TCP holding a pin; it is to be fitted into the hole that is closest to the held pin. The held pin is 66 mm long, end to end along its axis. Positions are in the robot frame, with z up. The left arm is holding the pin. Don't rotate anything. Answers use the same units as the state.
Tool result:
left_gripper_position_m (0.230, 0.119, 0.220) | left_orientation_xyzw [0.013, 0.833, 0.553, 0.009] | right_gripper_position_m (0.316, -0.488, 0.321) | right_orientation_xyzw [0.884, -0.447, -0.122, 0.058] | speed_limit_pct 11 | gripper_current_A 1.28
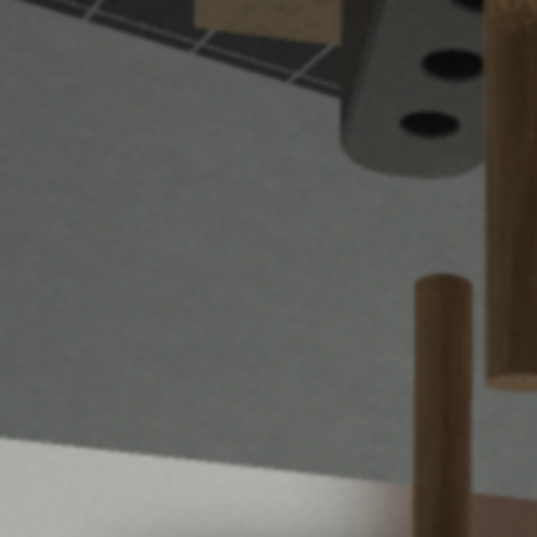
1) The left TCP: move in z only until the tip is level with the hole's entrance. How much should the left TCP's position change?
(0.000, 0.000, -0.026)

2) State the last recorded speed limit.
11%

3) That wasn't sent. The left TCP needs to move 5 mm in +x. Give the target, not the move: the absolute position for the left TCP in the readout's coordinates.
(0.235, 0.119, 0.220)
